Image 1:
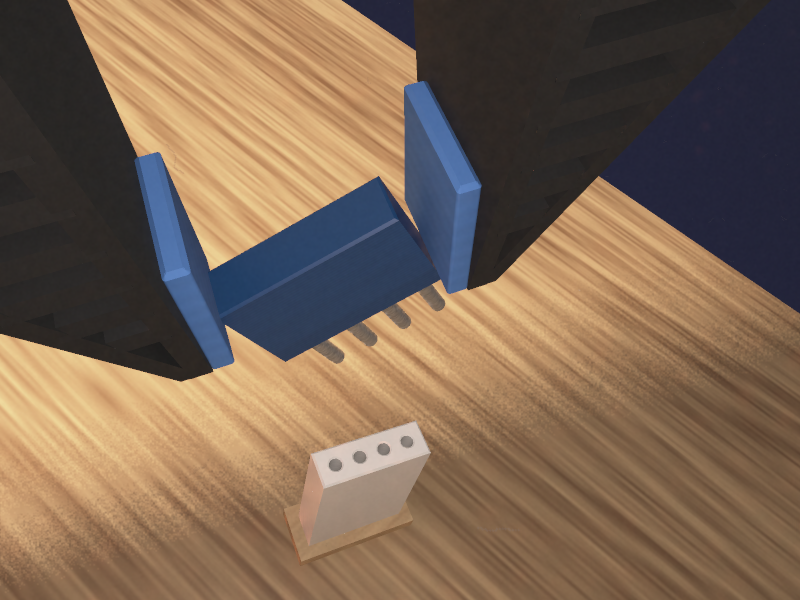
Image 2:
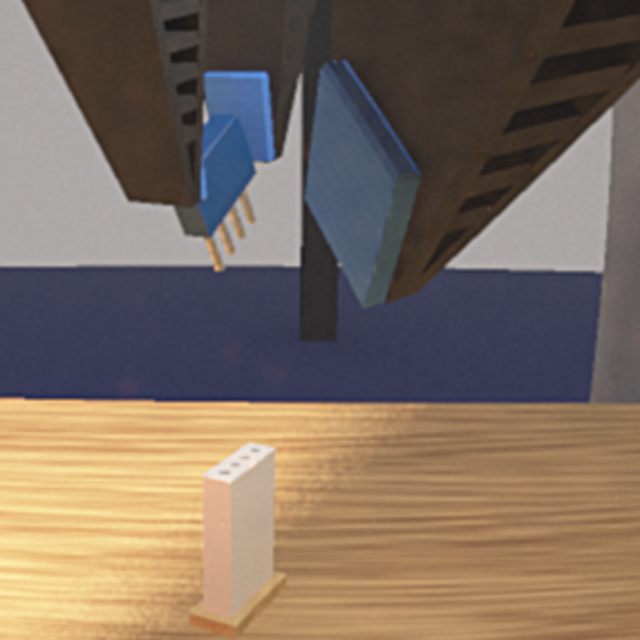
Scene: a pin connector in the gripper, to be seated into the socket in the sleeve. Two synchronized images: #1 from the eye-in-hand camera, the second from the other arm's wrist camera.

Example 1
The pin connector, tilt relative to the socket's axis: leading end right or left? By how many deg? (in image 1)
right, 26 degrees
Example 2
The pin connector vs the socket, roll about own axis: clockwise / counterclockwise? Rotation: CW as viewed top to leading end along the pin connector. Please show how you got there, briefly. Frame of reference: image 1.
Across its leading end, its midline runs from x=332, y=359 to x=444, y=301
Matched to the socket, that would run from x=333, y=362 to x=442, y=298
So it's rolled about 3° clockwise
Answer: clockwise
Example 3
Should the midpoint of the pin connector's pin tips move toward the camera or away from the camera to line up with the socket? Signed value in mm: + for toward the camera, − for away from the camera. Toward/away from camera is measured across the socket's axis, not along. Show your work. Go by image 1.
Image 1: leading end at x=387, y=330, socket at x=372, y=452
Image 2: leading end at x=236, y=243, socket at x=240, y=460
Let g be the gap along the axis, d the offset away from image 1's camera, and s the offset to the right in image 1
s ≈ -3.9 mm
In image 1 it looks 15.5 mm out along the axis: 0.42 g + 0.91 d + 0.03 s = 15.5
In image 2 it looks 45.1 mm out along the axis: 0.92 g + 0.36 d + 0.15 s = 45.1
Solving: g = 52.4 mm, d = -7.0 mm
Answer: -7.0
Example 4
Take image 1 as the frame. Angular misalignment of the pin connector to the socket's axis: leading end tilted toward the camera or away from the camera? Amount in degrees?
away, 21 degrees
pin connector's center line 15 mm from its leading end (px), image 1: x=340, y=287
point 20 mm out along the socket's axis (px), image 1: x=389, y=406
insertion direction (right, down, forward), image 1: [-0.18, 0.57, 0.80]
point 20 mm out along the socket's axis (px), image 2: x=240, y=379
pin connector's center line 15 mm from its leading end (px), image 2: x=216, y=187
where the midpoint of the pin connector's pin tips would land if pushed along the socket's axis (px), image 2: x=236, y=474
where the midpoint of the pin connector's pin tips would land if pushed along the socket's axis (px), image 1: x=342, y=478
